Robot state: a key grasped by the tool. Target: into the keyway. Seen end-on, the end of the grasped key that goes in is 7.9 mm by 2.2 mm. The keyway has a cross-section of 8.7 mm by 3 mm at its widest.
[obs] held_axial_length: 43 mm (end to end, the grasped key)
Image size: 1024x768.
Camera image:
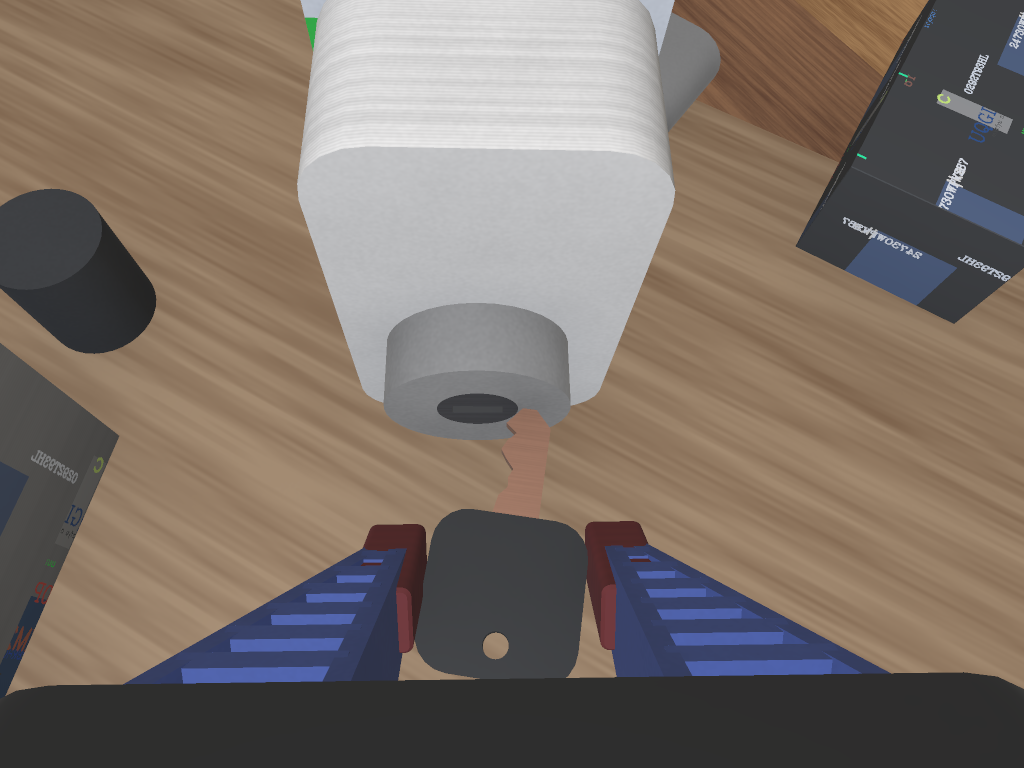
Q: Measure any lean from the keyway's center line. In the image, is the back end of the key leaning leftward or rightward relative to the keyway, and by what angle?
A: Leftward, 9°
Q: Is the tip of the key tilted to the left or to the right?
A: The tip is tilted to the right.
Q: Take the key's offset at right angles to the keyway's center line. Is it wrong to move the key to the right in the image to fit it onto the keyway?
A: Yes
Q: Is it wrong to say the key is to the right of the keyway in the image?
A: No
